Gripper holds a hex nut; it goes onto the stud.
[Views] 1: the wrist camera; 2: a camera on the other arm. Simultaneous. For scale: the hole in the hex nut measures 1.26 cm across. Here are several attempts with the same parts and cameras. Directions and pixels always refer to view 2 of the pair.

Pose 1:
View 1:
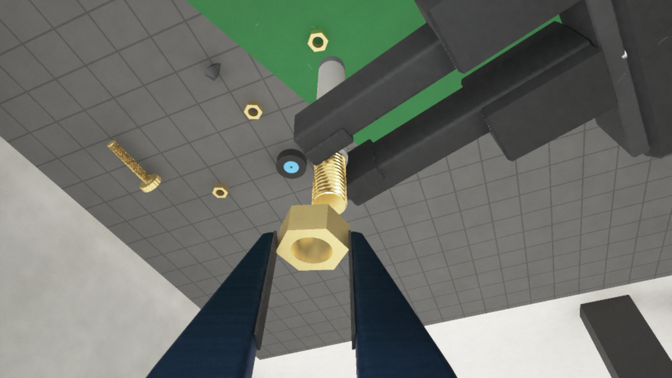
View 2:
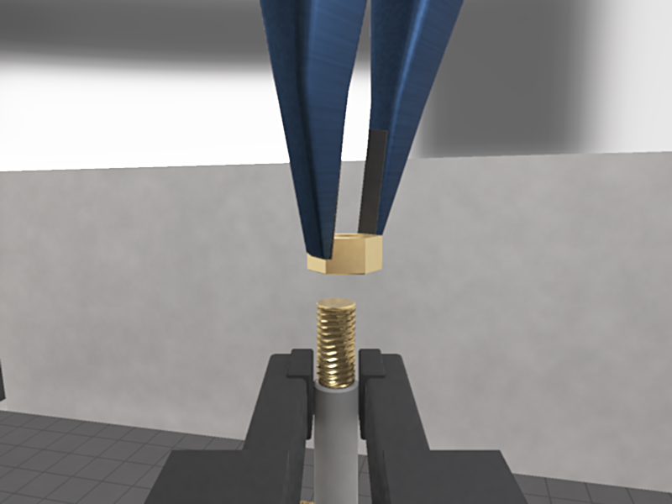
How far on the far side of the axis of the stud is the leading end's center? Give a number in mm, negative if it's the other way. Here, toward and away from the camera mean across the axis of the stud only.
3.7
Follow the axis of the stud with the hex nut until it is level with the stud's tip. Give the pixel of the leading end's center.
(344,299)
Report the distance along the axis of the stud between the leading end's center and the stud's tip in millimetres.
9.1 mm

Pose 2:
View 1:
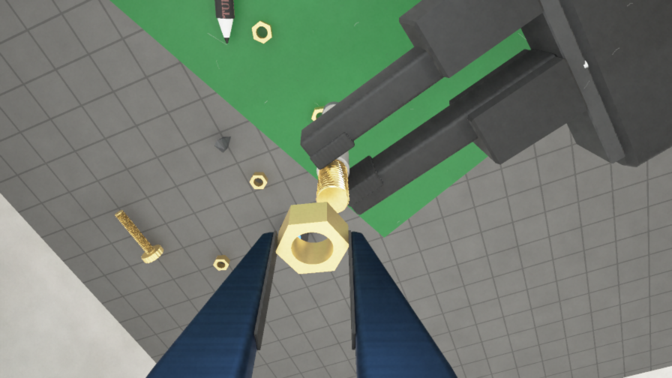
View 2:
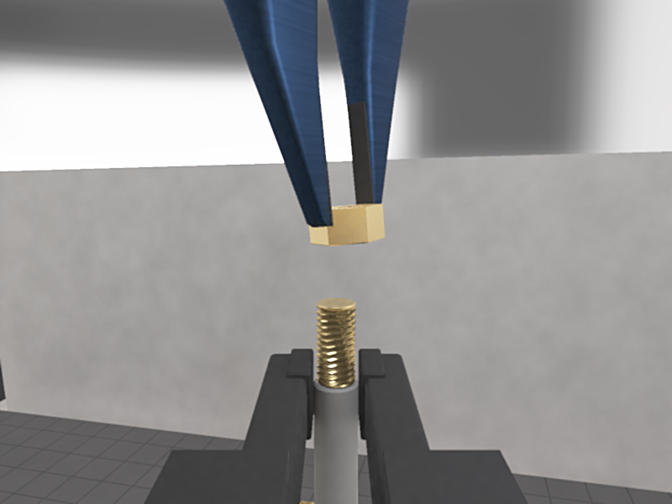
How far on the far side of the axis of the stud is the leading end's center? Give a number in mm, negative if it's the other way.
4.8
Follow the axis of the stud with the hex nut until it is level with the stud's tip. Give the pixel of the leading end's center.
(347,298)
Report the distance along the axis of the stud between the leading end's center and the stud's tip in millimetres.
17.6 mm

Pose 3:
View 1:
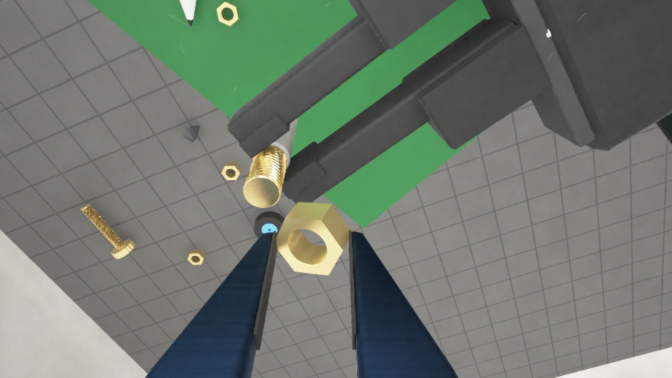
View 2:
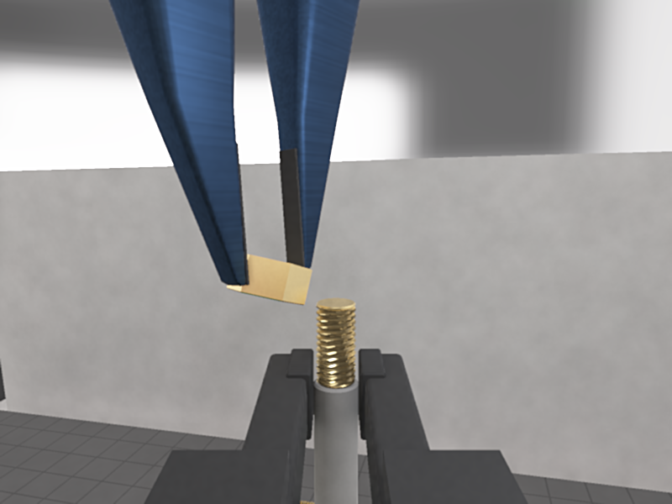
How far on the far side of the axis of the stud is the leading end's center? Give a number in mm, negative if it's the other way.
-5.9
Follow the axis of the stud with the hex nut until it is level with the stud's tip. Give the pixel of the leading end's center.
(265,309)
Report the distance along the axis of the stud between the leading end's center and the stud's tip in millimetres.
3.5 mm

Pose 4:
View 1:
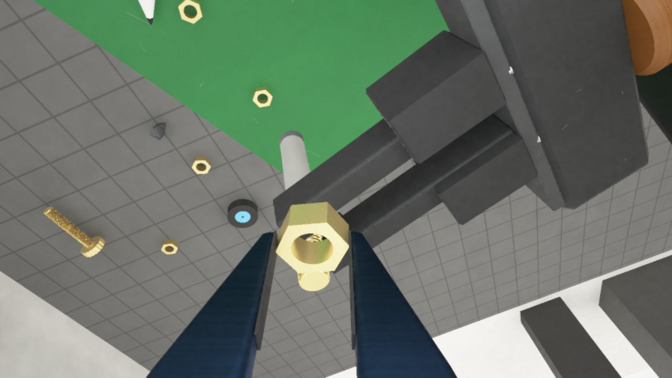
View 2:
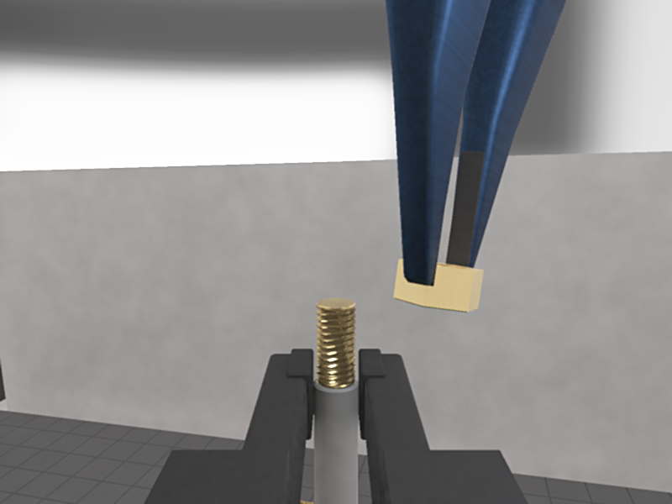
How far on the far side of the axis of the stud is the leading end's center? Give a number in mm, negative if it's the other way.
-15.5
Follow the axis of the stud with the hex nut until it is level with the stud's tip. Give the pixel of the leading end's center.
(435,320)
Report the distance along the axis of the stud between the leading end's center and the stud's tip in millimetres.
4.4 mm
